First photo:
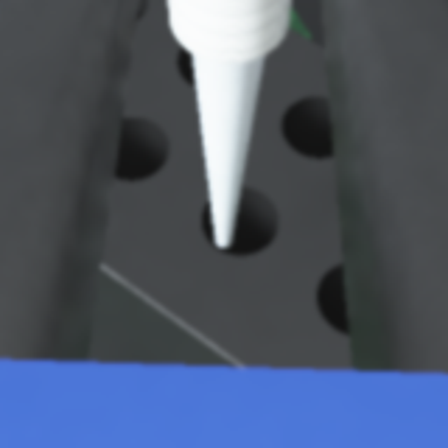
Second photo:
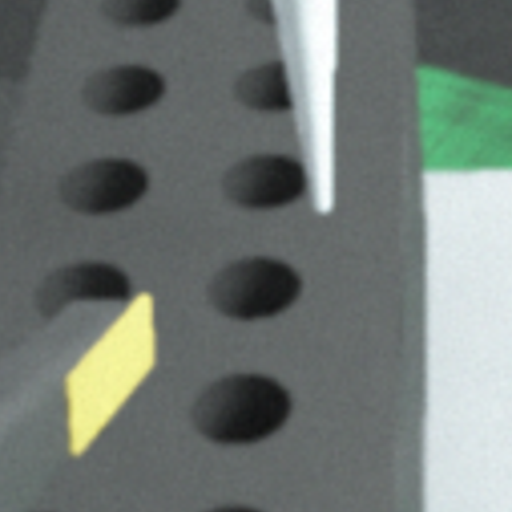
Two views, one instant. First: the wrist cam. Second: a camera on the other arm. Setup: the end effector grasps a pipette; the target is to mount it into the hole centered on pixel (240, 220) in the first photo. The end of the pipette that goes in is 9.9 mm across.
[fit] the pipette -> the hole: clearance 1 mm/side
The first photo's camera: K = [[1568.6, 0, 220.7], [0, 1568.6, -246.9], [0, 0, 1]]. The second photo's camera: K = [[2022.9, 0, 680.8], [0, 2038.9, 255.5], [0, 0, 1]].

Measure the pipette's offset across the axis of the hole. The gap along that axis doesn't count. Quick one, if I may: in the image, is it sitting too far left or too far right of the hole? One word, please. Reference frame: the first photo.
left
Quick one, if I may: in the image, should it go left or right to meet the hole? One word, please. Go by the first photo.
right
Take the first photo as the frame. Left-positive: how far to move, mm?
-2.3 mm
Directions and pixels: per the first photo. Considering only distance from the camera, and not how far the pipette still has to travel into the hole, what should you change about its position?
Move it farther from the camera
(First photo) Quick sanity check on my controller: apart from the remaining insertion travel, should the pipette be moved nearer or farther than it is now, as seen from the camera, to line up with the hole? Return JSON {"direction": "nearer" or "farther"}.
{"direction": "farther"}
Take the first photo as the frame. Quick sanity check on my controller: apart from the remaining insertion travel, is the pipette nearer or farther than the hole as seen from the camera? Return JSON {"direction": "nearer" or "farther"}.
{"direction": "nearer"}
